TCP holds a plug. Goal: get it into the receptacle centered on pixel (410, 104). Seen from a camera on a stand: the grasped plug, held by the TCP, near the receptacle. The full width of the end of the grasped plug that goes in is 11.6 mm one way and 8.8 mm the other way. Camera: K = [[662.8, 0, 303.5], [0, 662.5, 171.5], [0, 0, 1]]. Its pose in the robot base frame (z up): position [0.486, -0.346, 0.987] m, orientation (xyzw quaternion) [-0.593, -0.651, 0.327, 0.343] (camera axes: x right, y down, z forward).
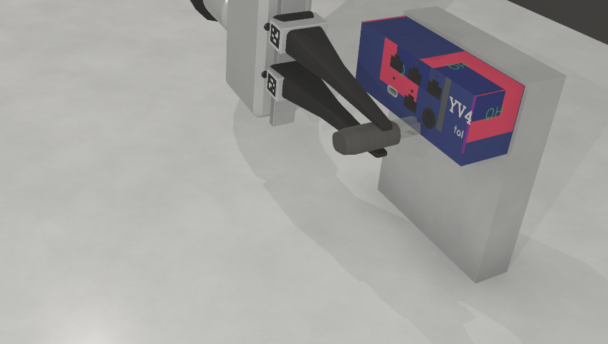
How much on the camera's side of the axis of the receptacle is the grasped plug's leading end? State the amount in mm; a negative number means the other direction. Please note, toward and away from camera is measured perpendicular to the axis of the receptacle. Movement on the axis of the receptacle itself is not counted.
16
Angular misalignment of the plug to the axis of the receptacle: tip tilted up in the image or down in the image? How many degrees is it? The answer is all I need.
0°
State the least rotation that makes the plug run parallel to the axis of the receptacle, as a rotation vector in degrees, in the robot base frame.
[-1, -1, 1]
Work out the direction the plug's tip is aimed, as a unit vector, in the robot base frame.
[-0.50, 0.86, 0.02]
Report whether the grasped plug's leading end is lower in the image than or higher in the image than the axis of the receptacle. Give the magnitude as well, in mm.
lower, 13 mm
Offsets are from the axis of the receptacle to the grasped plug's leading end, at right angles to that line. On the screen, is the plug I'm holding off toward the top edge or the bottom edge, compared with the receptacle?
bottom
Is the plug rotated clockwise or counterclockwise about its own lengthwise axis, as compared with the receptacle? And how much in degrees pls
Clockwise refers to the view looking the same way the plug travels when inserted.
counterclockwise, 15°
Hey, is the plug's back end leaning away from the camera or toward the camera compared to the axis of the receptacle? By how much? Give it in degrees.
away, 2°
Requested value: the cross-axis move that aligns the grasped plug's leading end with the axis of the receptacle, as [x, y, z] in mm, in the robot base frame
[-17.7, -10.9, 1.3]
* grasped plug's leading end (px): (414, 126)
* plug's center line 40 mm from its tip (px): (352, 140)
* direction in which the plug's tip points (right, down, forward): [0.89, -0.22, 0.40]
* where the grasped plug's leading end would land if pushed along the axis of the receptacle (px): (431, 122)
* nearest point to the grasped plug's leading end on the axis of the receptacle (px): (393, 107)
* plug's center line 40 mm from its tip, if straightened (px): (353, 140)
